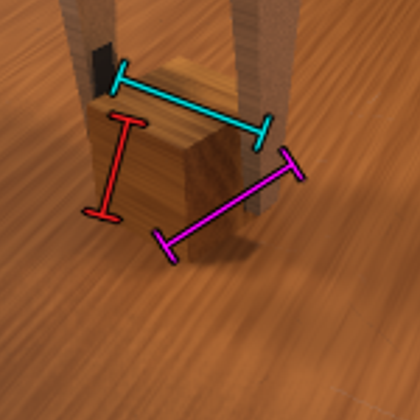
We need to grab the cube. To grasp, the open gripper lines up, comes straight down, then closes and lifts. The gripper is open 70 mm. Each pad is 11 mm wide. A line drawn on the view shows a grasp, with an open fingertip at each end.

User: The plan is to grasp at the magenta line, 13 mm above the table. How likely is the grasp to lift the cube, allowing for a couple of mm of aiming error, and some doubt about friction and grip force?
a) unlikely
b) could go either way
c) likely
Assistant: c
